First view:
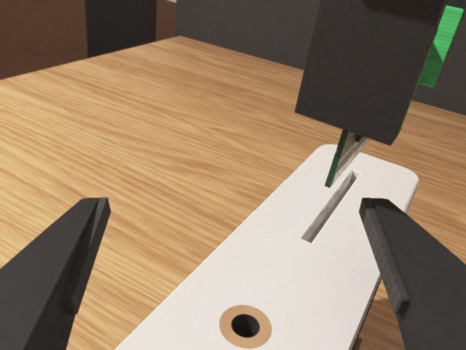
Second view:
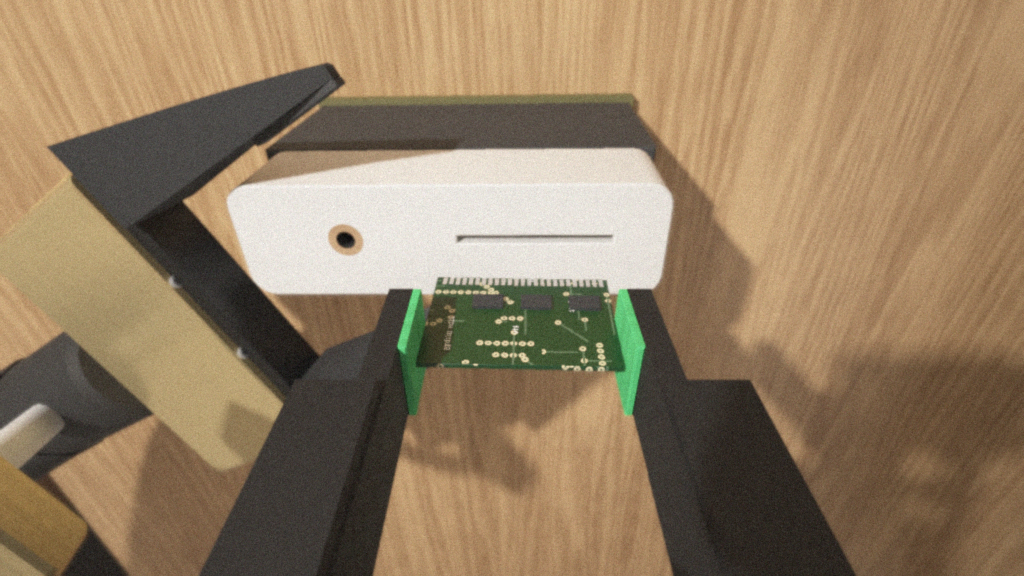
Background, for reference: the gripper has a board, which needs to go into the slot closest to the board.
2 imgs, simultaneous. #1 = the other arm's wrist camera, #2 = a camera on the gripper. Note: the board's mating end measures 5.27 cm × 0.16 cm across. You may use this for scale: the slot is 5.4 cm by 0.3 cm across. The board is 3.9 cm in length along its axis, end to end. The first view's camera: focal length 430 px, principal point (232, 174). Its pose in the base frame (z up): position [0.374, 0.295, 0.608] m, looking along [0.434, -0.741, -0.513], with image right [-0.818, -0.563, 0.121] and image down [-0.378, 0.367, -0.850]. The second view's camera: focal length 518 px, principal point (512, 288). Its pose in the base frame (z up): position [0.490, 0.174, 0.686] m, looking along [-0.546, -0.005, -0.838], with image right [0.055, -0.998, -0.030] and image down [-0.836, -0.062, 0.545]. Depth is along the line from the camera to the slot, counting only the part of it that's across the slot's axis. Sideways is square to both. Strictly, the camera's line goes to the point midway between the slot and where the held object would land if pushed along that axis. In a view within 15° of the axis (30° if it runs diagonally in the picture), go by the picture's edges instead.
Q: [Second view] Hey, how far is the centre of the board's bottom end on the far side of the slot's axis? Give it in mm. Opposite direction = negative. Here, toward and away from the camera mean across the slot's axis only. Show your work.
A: The second view: leading end at (521, 280), slot at (534, 239)
The first view: leading end at (356, 153), slot at (335, 201)
Let g be the gap along the axis, d the offset away from the second view's camera, and s the offset to the right in the second view
s ≈ -4.2 mm
In the second view it looks 12.5 mm out along the axis: 0.47 g + 0.88 d + 0.02 s = 12.5
In the first view it looks 16.3 mm out along the axis: 0.85 g - 0.09 d + 0.51 s = 16.3
Solving: g = 22.0 mm, d = 2.6 mm
So: +2.6
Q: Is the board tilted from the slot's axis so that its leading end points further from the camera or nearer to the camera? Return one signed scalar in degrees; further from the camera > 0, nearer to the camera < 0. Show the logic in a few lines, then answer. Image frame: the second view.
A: Leading end at (521, 280)
30 mm back along its center line: (520, 344)
If it were straight, that would be at (520, 340)
The difference has a component of 3.8 px further from the camera
At about 2.95 px/mm, that's 3.8 / 2.95 = 1.3 mm
Its tail end leans asin(1.3 / 30) = 2° that way, so its leading end points nearer to the camera
So: -2
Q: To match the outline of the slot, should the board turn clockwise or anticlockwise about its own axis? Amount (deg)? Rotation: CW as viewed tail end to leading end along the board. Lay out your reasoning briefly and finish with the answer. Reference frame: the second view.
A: Across its leading end, its midline runs from (440, 278) to (604, 281)
Matched to the slot, that would run from (440, 280) to (604, 280)
So it's rolled about 1° clockwise
So: Anticlockwise, 1°
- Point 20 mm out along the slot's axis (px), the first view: (350, 151)
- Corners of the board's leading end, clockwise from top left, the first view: (375, 127), (379, 129), (330, 187), (325, 185)
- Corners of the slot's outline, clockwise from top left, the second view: (456, 236), (614, 235), (613, 243), (457, 243)
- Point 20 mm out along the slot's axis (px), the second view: (535, 269)
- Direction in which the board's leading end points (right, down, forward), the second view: [0.03, -0.58, 0.81]
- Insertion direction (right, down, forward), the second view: [0.03, -0.55, 0.84]
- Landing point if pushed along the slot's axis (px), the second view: (522, 246)
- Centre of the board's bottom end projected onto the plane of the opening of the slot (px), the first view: (338, 209)
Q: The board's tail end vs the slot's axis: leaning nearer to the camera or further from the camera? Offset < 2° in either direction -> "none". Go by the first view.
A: none
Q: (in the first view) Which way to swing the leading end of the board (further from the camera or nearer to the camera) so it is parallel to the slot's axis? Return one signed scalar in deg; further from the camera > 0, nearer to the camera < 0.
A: -1
